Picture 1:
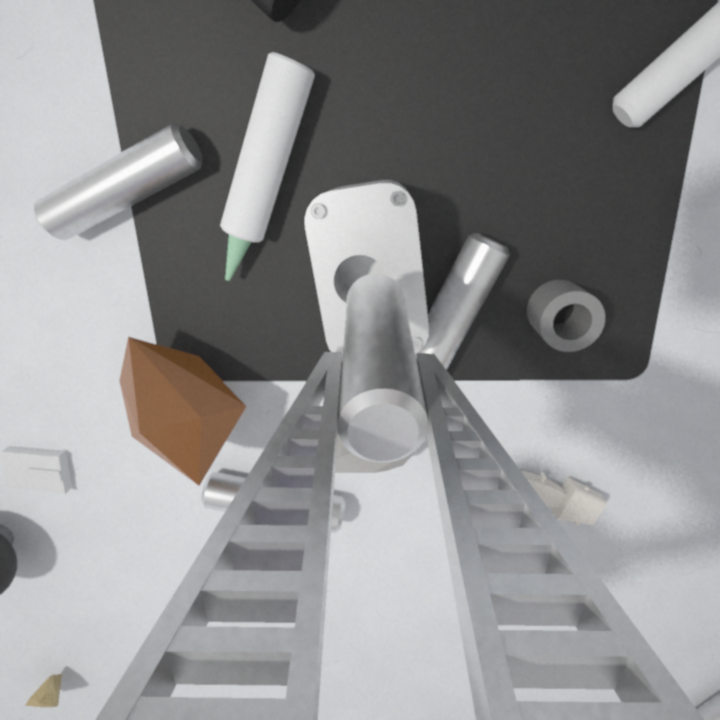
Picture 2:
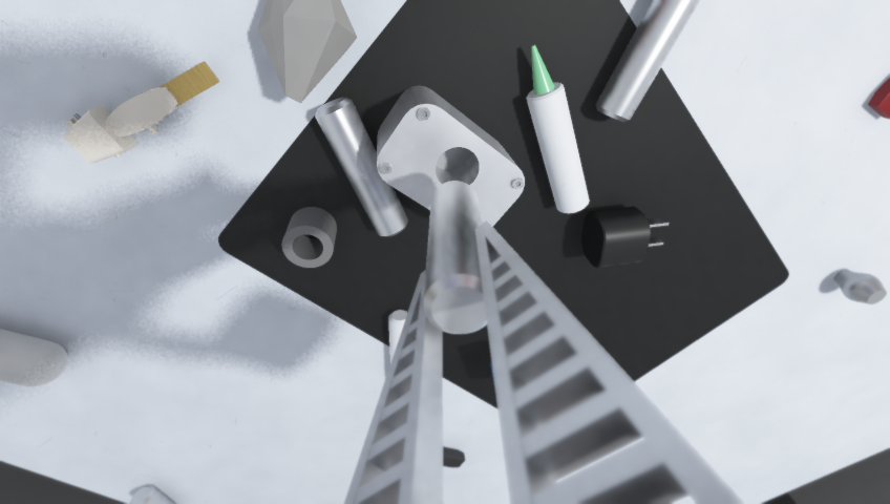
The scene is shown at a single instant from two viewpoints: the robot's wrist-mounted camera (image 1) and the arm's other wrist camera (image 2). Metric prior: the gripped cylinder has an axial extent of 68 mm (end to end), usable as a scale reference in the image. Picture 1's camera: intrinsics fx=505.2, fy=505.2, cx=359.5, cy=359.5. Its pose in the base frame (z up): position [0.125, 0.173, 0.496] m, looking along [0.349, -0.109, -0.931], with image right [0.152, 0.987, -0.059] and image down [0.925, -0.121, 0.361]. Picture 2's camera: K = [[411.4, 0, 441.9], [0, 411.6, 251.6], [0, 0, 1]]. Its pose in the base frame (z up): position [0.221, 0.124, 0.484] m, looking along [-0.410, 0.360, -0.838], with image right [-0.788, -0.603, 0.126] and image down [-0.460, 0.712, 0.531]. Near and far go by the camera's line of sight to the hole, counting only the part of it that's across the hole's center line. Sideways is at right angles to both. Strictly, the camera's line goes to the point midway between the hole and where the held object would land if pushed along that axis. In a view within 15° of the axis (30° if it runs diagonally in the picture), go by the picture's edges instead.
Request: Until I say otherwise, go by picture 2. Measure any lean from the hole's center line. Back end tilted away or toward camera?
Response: toward
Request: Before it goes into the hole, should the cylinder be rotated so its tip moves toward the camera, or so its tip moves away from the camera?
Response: It should be rotated so its tip moves toward the camera.
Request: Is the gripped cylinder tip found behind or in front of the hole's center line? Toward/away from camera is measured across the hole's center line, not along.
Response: Behind
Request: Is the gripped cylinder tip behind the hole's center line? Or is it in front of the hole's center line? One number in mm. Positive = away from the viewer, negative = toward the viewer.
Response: 2.1
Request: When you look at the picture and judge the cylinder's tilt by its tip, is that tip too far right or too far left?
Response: The tip is too far right.
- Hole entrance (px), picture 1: (359, 281)
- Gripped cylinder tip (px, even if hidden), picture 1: (375, 298)
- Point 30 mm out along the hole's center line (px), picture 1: (353, 303)
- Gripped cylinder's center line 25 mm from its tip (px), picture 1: (377, 334)
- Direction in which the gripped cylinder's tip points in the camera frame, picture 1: [0.01, -0.48, 0.88]
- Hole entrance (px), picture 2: (457, 168)
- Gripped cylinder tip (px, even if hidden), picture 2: (454, 201)
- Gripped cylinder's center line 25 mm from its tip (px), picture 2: (456, 230)
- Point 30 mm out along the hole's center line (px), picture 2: (470, 199)
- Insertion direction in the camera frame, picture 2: [-0.13, -0.53, 0.84]
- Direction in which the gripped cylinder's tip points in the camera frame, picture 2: [0.01, -0.48, 0.88]
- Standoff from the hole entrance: 22.7 mm
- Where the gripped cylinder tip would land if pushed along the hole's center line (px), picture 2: (446, 178)
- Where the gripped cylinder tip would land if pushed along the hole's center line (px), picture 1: (377, 282)
